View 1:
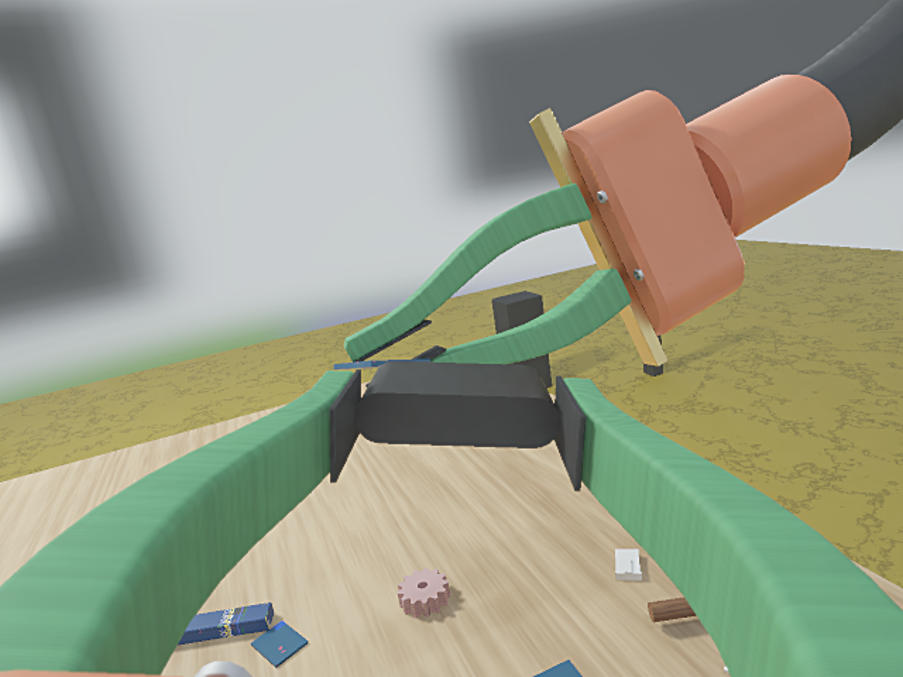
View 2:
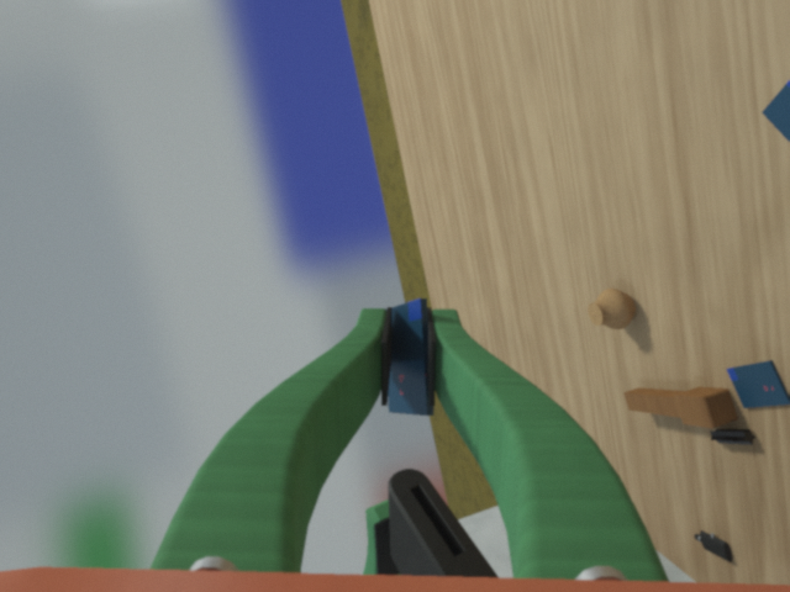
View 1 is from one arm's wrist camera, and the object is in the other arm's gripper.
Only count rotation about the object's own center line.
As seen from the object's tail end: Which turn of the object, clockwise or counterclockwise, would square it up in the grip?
Clockwise
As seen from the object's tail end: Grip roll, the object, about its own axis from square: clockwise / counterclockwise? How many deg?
Counterclockwise, 28°
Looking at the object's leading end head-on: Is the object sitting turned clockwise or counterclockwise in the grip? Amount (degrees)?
Clockwise, 28°
